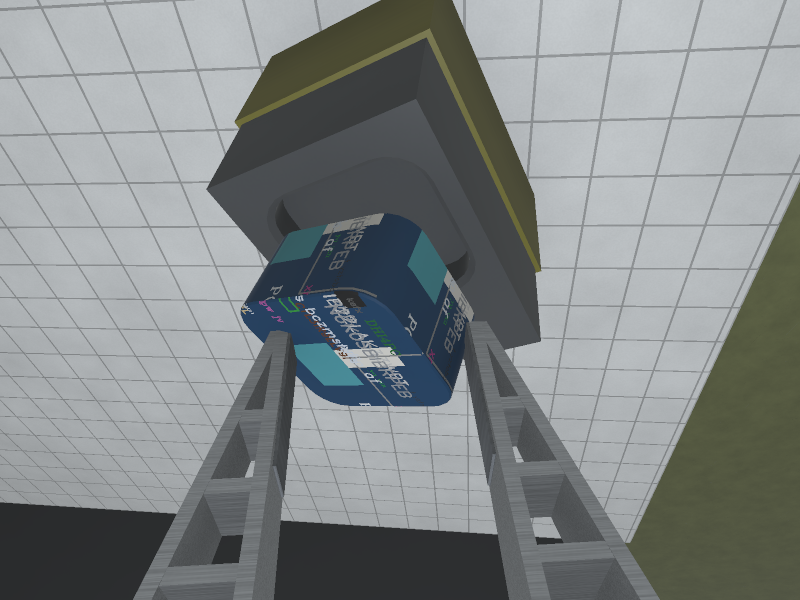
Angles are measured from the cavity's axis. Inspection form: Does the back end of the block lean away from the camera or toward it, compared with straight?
The back end leans 8° away from the camera.
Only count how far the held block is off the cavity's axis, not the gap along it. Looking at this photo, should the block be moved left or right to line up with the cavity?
It should be moved left.
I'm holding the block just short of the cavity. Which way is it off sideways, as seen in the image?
Right.
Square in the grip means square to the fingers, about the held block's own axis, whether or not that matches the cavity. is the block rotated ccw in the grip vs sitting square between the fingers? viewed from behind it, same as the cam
yes
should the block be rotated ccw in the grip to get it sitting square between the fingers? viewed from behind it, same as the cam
no
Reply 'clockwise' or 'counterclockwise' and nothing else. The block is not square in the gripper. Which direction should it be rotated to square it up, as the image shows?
clockwise
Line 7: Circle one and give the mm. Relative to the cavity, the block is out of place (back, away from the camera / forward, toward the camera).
Forward, toward the camera, 6 mm
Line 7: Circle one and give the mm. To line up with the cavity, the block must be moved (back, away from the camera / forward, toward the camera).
Back, away from the camera, 6 mm
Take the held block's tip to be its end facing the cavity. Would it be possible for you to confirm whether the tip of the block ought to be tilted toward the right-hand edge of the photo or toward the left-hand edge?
It ought to be tilted toward the left-hand edge.
